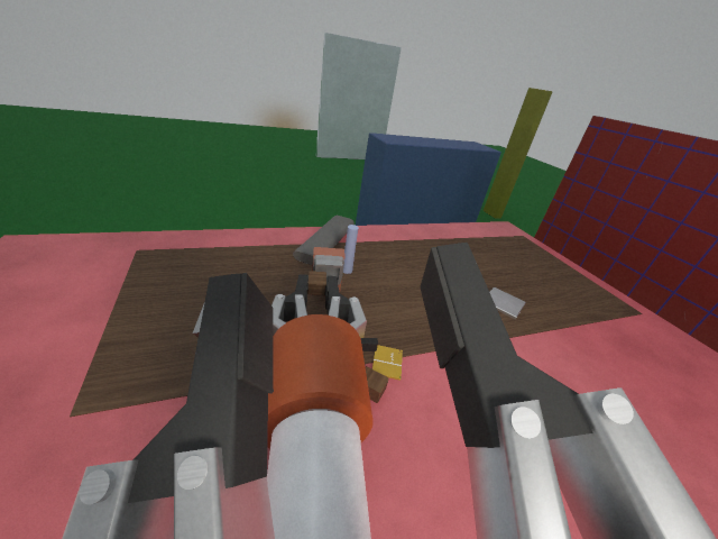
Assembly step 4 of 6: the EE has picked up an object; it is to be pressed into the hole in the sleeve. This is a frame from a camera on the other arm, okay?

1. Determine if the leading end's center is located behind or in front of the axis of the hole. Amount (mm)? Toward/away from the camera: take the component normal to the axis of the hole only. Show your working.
Leading end at x=317, y=276, hole at x=328, y=274
Gap along the axis ≈ 4.2 mm
Pushed straight in, it lands at x=317, y=274
Its miss has a component of 0.5 px toward the viewer
Scale that way ≈ 0.87 px/mm
Offset = 0.5 / 0.87 = 0.6 mm
Final answer: 0.6 mm in front
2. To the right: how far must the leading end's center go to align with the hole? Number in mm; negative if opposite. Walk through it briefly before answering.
Leading end at x=317, y=276, hole at x=328, y=274
Gap along the axis ≈ 4.2 mm
Pushed straight in, it lands at x=317, y=274
Its miss has a component of 10.9 px to the left
Scale that way ≈ 1.05 px/mm
Offset = 10.9 / 1.05 = 10.4 mm
Final answer: 10.4
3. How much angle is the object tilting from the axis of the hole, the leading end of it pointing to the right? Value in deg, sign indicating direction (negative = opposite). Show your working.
Leading end at x=317, y=276
20 mm back along its center line: x=316, y=289
If it were straight, that would be at x=317, y=289
The difference has a component of 0.5 px to the left
At about 1.13 px/mm, that's 0.5 / 1.13 = 0.4 mm
Its tail end leans asin(0.4 / 20) = 1° that way, so its leading end points to the right
Final answer: 1
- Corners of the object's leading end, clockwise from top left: x=309, y=271, x=325, y=272, x=325, y=282, x=309, y=281
